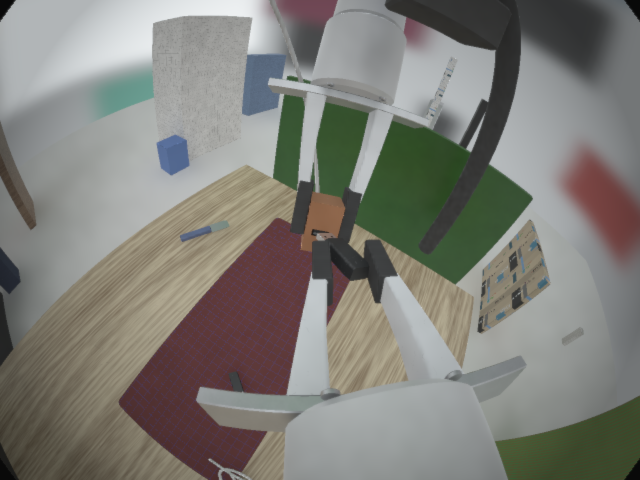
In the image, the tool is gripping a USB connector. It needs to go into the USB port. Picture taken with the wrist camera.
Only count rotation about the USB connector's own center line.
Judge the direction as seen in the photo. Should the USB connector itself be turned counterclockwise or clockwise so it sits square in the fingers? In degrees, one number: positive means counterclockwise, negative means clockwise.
17
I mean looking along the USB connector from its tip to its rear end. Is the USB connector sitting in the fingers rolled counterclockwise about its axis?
yes
